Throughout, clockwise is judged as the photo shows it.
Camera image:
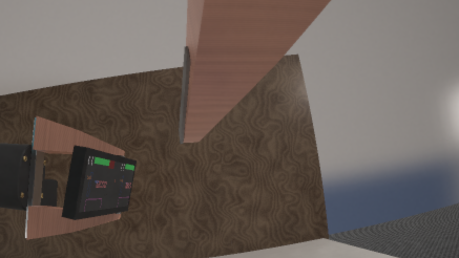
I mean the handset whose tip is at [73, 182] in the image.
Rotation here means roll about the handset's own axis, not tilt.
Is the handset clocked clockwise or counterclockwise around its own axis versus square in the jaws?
clockwise
